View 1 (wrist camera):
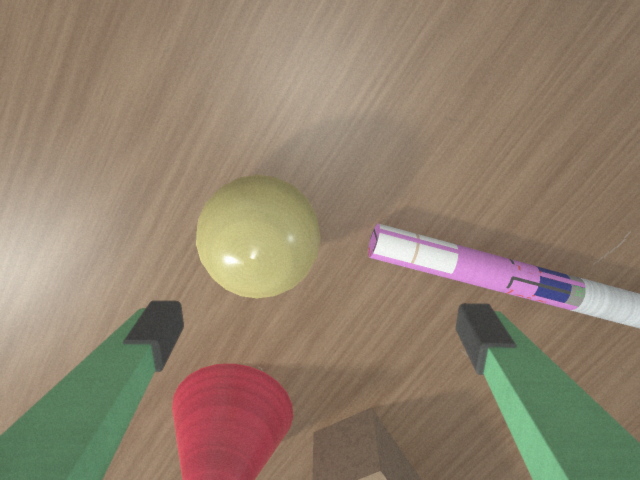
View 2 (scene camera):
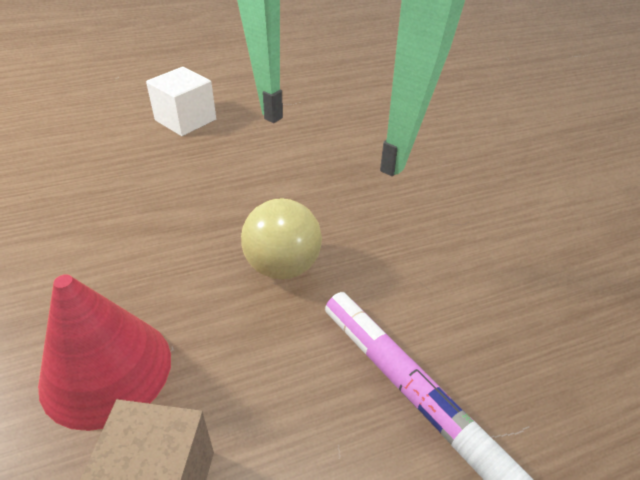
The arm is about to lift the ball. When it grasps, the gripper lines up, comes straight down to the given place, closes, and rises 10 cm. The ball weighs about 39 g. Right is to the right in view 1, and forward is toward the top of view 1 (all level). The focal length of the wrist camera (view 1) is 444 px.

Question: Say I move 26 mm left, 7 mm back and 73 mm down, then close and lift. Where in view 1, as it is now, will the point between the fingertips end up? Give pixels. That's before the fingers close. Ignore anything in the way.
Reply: (256, 231)

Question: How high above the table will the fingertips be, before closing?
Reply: 28 mm

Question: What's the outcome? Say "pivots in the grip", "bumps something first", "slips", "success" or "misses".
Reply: success

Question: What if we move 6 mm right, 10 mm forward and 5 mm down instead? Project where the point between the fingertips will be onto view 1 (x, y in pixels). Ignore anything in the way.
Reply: (343, 270)

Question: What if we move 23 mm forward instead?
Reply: (320, 229)

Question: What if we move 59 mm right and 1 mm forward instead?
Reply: (563, 312)

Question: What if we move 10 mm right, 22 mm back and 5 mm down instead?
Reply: (356, 372)
